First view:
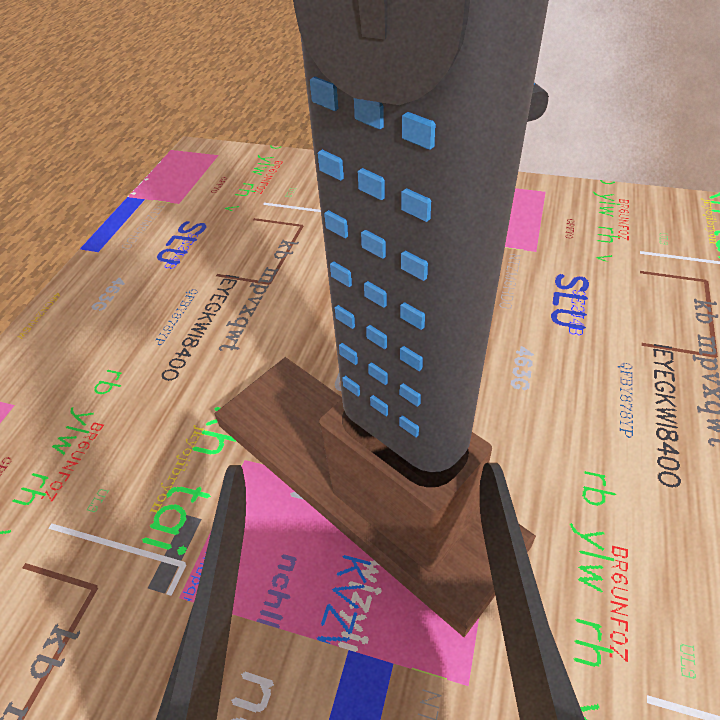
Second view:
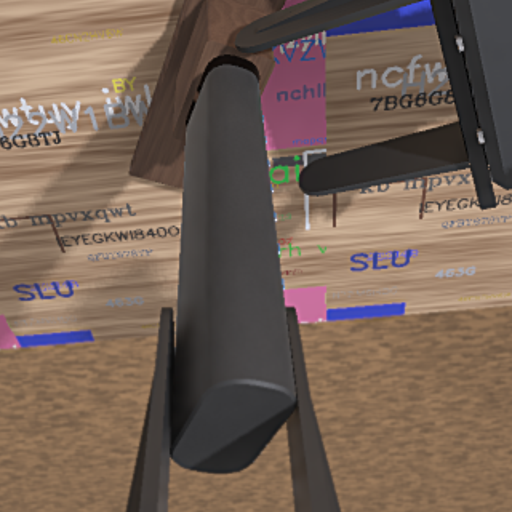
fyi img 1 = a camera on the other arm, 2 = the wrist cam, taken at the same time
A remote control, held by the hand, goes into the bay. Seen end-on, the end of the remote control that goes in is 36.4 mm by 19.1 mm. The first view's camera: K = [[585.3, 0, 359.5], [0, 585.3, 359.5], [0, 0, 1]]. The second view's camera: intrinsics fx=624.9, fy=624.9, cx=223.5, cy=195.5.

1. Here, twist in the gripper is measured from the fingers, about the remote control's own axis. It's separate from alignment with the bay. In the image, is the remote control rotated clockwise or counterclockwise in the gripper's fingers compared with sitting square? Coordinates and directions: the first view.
clockwise
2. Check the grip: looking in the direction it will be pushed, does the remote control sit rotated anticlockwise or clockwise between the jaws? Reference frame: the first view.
It sits rotated clockwise between the jaws.
